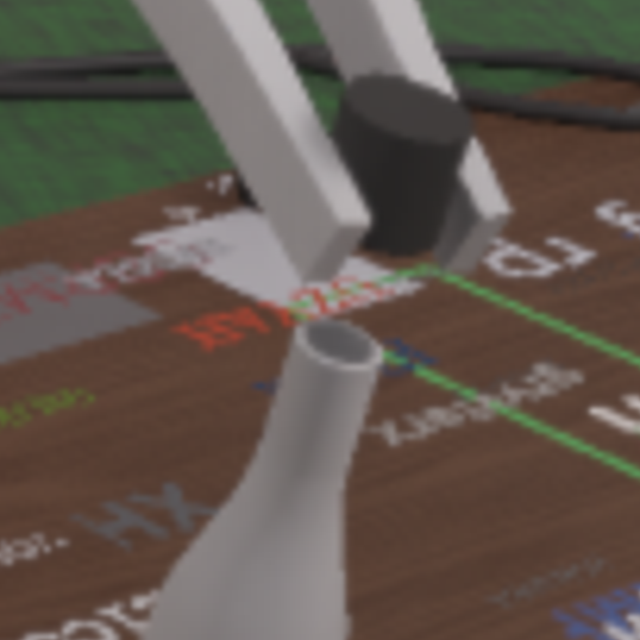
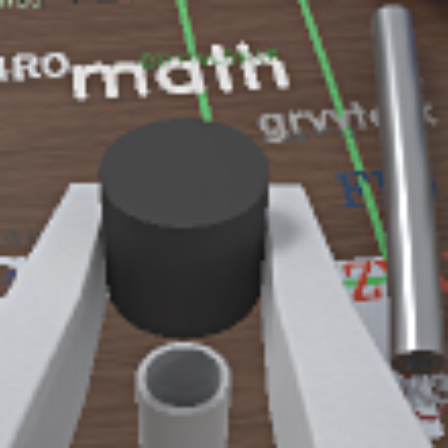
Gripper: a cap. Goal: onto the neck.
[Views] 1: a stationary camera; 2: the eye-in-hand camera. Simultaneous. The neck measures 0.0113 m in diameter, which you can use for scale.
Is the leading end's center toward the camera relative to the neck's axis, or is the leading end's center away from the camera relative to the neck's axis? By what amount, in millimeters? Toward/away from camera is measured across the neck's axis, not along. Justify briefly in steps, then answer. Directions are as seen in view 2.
View 2: leading end at (184, 282), neck at (183, 376)
View 1: leading end at (374, 221), neck at (339, 343)
Let g be the gap along the axis, d the offset away from view 2's camera, and s the offset to the right in view 2
s ≈ 0.0 mm
In view 2 it looks 10.1 mm out along the axis: 0.62 g + 0.78 d = 10.1
In view 1 it looks 15.0 mm out along the axis: 0.88 g - 0.34 d - 0.32 s = 15.0
Solving: g = 16.9 mm, d = -0.5 mm
Answer: Toward, 0.5 mm
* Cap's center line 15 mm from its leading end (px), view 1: (407, 113)
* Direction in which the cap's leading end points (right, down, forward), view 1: [-0.27, 0.93, 0.24]
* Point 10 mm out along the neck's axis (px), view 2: (183, 321)
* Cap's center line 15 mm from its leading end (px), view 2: (184, 174)
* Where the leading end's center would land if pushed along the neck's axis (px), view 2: (183, 379)
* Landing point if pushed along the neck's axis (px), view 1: (337, 341)
